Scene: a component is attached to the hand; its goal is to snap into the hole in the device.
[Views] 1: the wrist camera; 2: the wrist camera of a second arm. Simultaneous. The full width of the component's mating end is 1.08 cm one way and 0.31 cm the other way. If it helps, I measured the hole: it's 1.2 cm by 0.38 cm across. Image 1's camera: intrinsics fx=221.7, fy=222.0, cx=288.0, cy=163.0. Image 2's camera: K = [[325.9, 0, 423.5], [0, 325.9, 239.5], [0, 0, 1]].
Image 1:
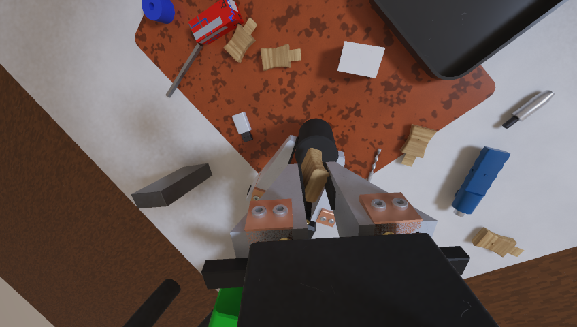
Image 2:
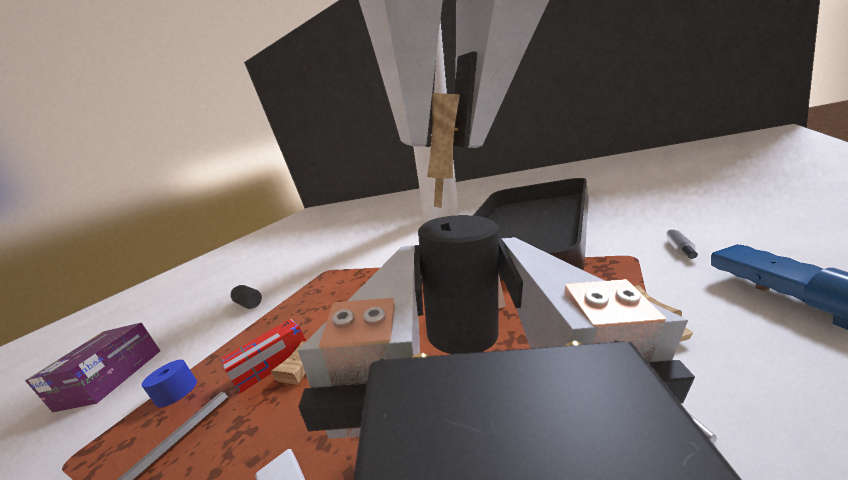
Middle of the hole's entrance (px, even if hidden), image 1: (309, 155)
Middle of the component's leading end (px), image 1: (307, 154)
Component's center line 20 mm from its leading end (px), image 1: (310, 168)
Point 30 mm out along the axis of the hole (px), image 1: (308, 173)
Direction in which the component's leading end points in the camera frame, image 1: [-0.02, -0.47, 0.88]
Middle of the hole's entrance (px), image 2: (445, 227)
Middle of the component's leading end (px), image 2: (437, 204)
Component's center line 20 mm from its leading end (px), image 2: (440, 156)
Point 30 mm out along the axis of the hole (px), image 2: (441, 153)
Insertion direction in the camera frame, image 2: [0.08, 0.94, 0.34]
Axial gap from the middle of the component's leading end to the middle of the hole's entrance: 8.9 mm
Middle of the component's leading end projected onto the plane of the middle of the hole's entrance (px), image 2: (438, 225)
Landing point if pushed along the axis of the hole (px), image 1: (308, 150)

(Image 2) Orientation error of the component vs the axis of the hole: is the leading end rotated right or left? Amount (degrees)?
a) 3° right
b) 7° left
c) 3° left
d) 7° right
b

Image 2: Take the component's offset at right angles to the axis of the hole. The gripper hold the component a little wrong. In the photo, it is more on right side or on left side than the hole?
Left side

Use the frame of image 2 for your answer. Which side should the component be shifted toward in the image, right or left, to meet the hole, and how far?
Right, 2.7 mm

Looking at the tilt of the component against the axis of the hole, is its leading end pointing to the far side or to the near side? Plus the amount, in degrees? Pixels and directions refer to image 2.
0°

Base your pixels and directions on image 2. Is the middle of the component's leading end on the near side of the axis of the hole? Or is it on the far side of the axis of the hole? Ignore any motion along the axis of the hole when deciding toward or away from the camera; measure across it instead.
Far side

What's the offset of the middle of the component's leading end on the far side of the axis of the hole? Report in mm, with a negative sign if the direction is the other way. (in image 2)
3.5

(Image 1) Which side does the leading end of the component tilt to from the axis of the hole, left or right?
Left
